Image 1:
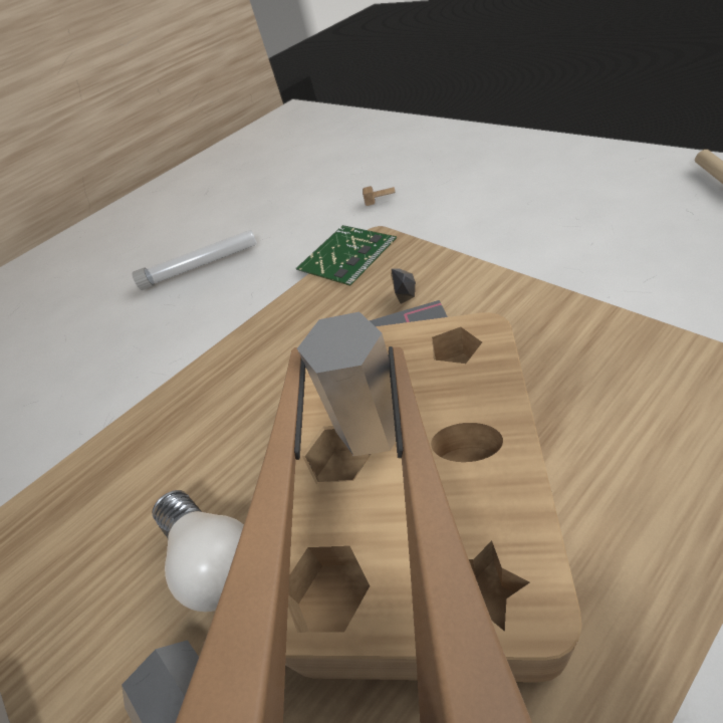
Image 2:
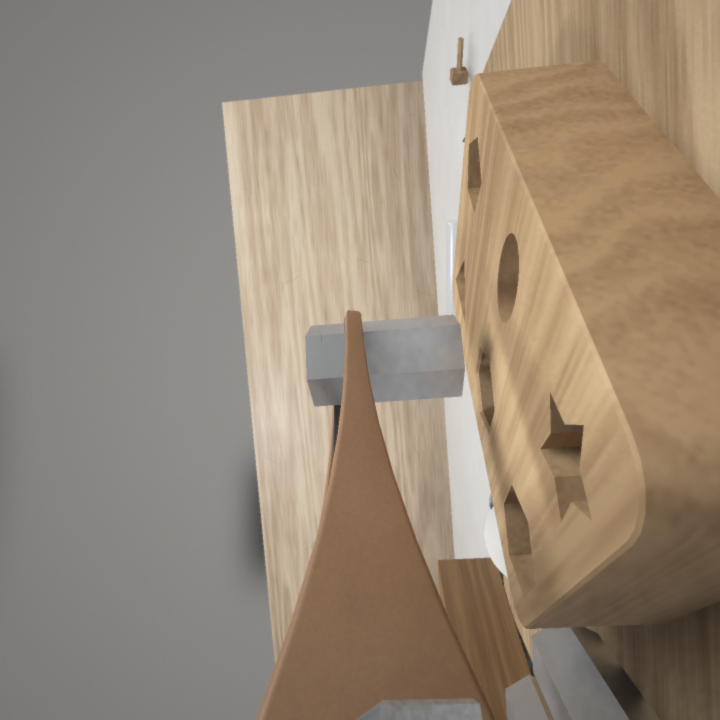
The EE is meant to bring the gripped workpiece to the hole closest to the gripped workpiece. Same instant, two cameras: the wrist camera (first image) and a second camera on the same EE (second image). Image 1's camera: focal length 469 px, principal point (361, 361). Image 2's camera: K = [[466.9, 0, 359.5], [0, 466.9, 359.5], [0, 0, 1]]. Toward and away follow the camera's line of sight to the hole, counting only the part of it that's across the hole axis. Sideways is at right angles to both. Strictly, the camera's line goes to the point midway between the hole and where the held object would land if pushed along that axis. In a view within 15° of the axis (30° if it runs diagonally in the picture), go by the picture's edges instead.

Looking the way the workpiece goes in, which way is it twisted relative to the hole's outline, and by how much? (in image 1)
Counterclockwise, 4°
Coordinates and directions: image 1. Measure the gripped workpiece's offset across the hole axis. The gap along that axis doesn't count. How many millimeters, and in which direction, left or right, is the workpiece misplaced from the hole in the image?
15.8 mm, right
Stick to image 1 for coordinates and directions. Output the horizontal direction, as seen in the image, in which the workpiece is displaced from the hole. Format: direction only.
right
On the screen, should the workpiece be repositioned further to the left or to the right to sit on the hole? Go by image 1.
It should be repositioned further to the left.
